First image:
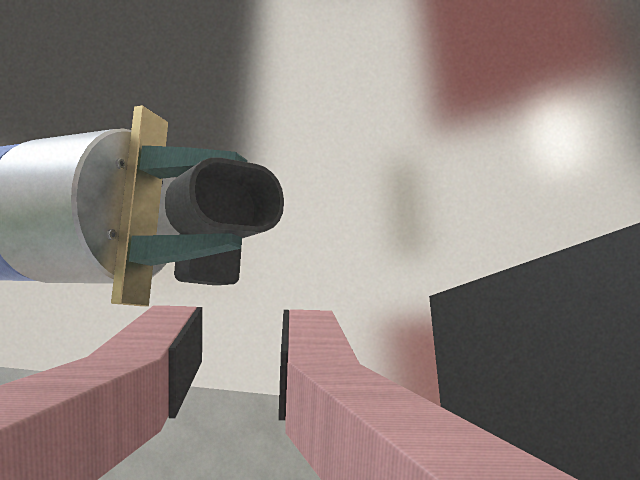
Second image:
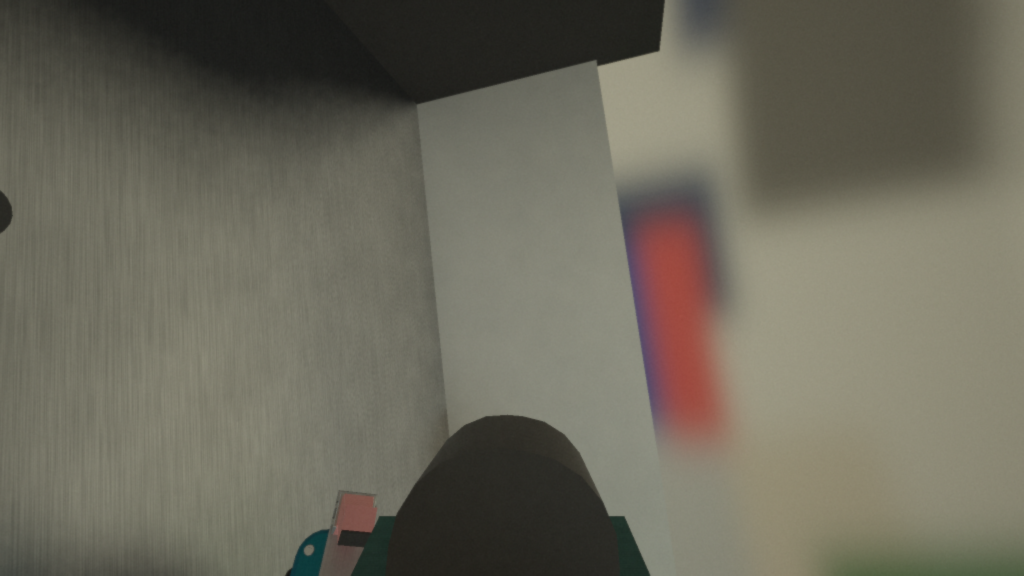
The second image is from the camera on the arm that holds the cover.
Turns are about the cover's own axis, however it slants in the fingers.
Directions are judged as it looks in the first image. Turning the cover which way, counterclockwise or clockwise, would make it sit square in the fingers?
clockwise
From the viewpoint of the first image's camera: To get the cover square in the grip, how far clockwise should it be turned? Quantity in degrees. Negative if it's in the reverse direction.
5
